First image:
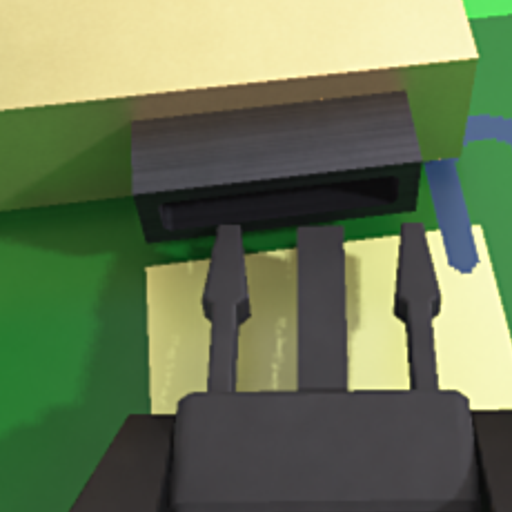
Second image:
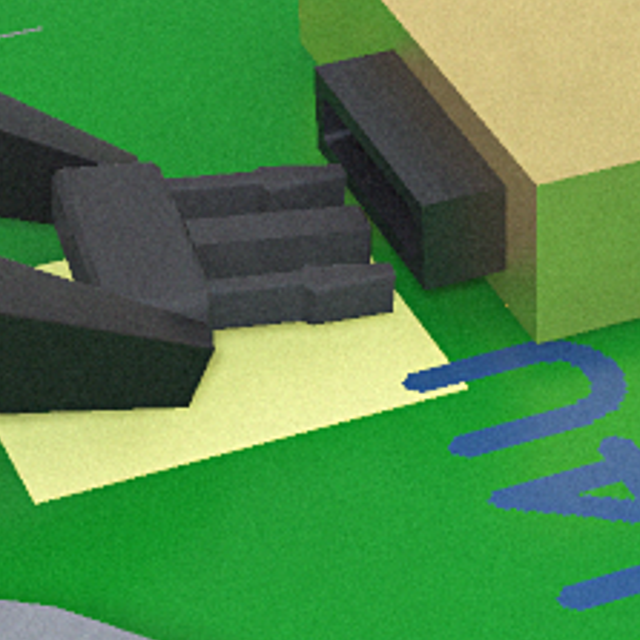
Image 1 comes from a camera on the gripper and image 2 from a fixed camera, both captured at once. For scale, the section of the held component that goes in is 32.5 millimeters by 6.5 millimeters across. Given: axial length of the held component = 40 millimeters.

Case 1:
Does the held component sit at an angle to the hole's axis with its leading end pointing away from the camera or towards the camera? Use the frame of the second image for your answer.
towards
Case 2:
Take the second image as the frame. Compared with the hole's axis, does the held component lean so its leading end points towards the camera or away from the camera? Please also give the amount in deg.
towards, 3°
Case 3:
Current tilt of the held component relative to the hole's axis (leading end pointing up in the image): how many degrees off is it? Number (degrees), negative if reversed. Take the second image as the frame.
-8
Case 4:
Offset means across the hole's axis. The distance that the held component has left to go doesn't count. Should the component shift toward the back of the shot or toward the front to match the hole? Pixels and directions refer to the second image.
Toward the back
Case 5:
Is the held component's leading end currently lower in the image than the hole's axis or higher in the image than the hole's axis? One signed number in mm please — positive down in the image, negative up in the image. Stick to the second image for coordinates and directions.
8.0
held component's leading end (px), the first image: (320, 236)
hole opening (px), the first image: (280, 203)
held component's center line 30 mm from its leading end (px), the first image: (323, 440)
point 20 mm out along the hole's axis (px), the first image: (297, 337)
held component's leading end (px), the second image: (366, 236)
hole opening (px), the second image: (367, 176)
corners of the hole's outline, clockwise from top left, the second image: (322, 94), (414, 213), (415, 261), (324, 140)
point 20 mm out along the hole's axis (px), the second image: (230, 208)
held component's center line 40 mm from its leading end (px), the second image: (76, 263)
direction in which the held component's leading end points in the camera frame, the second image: [0.94, -0.12, 0.32]
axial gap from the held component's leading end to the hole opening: 2.6 mm
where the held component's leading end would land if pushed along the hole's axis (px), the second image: (383, 232)
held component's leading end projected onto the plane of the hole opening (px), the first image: (318, 220)
